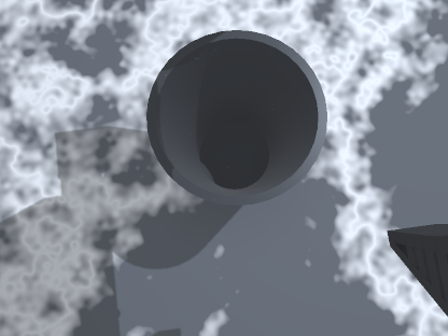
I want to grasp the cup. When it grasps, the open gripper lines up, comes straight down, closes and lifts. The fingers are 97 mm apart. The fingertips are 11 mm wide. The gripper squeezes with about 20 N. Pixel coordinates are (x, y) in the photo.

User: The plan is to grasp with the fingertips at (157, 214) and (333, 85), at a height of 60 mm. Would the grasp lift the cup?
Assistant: Yes.
